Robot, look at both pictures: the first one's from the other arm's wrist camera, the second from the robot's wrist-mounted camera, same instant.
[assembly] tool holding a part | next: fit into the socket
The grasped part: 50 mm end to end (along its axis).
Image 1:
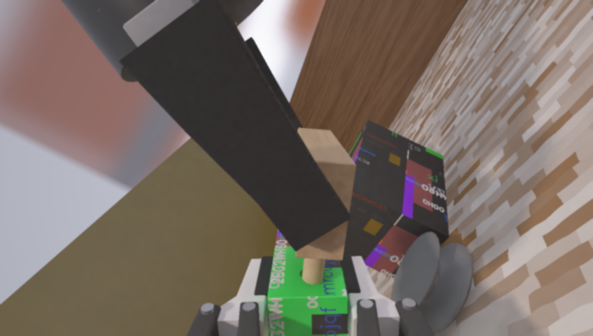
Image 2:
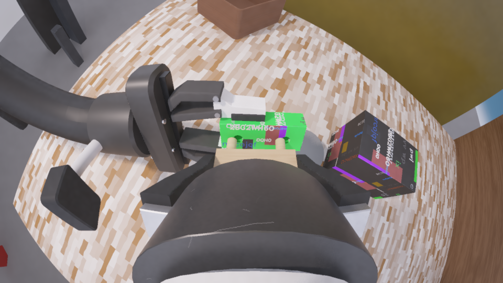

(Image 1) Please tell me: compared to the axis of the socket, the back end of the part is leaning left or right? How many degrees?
7.1° right
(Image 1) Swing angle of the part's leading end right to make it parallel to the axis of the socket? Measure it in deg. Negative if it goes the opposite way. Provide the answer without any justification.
7.1
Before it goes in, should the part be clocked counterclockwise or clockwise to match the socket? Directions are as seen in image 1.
clockwise
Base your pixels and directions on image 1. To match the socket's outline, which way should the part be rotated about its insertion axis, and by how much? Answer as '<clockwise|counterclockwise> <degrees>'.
clockwise 2.7
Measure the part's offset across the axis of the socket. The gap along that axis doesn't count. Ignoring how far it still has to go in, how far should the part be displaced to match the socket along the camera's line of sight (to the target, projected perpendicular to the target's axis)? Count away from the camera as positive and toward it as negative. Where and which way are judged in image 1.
+4.9 mm
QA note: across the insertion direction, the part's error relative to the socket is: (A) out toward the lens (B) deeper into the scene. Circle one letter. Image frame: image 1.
A
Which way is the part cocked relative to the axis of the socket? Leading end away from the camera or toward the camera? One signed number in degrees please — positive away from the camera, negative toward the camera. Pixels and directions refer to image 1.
0.7
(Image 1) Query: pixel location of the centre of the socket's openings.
(308,248)
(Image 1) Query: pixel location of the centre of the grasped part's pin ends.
(308,252)
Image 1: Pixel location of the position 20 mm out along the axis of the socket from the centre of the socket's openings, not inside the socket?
(307,207)
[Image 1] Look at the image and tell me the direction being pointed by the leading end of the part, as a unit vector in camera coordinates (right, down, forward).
[-0.09, 0.95, 0.29]
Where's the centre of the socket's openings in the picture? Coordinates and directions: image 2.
(261,139)
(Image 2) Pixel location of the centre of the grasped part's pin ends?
(256,140)
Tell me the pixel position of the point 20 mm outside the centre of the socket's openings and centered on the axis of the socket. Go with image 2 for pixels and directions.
(262,157)
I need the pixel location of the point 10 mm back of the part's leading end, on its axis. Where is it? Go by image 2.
(255,149)
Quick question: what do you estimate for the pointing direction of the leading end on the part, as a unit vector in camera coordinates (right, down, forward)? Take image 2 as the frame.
[0.03, -0.76, 0.65]
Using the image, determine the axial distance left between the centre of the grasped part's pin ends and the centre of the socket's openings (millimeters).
0.9
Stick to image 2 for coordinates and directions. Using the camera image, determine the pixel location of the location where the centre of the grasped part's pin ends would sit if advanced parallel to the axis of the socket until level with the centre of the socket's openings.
(256,139)
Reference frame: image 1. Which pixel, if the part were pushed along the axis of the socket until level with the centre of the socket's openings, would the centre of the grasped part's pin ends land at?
(308,254)
